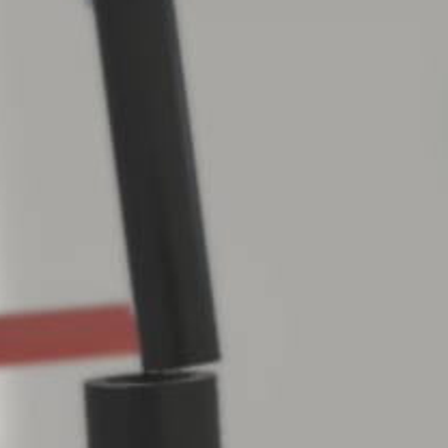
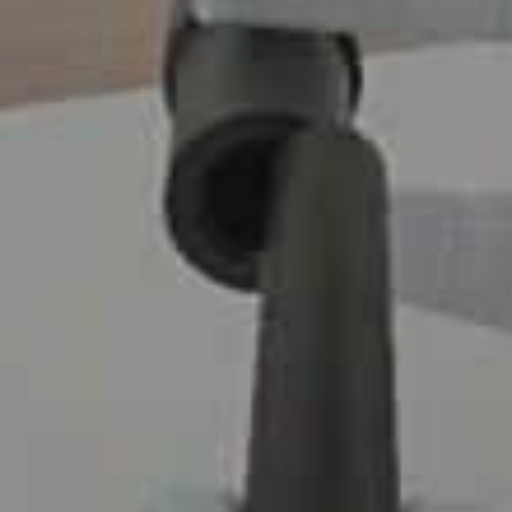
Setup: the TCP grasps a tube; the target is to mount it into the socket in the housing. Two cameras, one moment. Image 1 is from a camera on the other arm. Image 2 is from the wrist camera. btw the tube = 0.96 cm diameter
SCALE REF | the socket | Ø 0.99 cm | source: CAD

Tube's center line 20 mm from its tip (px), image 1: (159, 196)
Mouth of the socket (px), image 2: (263, 204)
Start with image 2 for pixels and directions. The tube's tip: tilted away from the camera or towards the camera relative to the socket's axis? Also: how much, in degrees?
3.6 degrees towards
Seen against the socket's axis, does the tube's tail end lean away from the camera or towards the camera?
Away
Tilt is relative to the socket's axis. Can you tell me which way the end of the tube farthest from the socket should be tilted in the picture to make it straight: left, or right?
Right
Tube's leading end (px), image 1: (181, 366)
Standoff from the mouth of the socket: 1.6 mm
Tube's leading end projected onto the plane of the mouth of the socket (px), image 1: (182, 379)
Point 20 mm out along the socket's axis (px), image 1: (139, 213)
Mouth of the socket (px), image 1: (150, 377)
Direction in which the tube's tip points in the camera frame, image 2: [0.01, -0.42, 0.91]
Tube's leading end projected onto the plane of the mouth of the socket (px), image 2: (328, 170)
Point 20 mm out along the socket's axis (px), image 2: (264, 311)
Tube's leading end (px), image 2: (328, 177)
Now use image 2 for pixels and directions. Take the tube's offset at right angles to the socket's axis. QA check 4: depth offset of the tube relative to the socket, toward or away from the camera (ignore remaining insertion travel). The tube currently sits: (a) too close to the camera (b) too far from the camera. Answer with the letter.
a
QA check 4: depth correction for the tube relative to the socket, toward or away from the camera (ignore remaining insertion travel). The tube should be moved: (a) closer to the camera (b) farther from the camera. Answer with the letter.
b
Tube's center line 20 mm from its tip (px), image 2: (326, 298)
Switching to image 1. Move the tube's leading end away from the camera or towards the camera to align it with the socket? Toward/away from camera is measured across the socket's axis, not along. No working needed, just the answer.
Away
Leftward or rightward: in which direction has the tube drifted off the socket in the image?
Rightward
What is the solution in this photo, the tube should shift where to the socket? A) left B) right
A
